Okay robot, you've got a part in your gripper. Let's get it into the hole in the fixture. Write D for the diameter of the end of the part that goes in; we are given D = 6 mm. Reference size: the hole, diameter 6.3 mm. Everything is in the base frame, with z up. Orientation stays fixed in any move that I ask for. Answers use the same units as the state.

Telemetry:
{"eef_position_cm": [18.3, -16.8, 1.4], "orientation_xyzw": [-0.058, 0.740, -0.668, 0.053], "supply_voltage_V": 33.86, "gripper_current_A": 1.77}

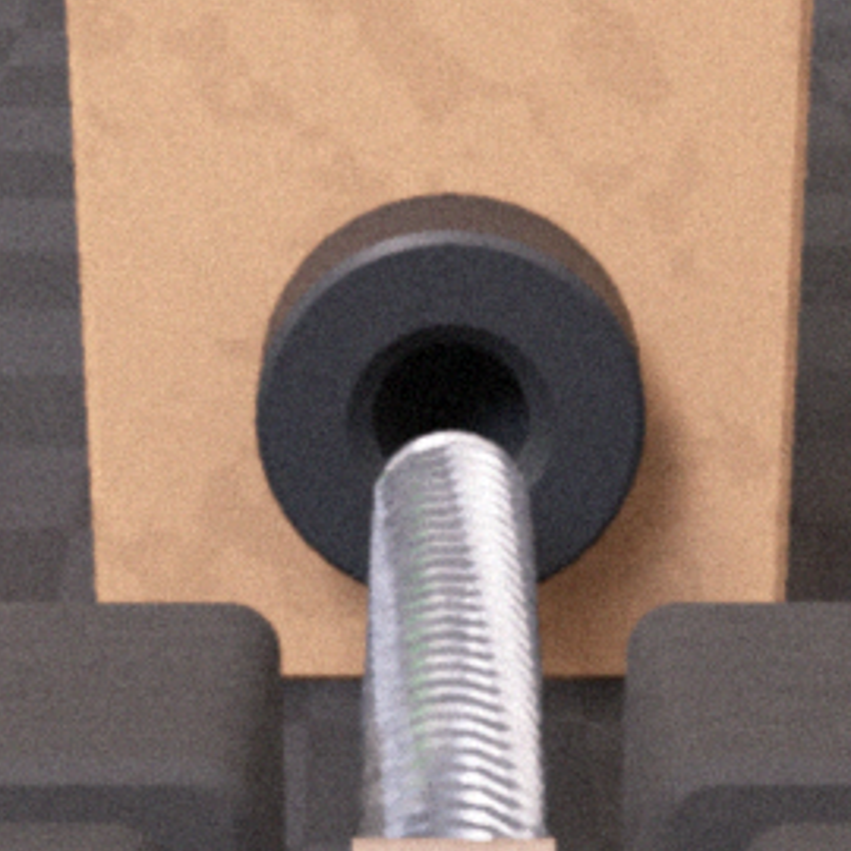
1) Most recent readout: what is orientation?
[-0.058, 0.740, -0.668, 0.053]
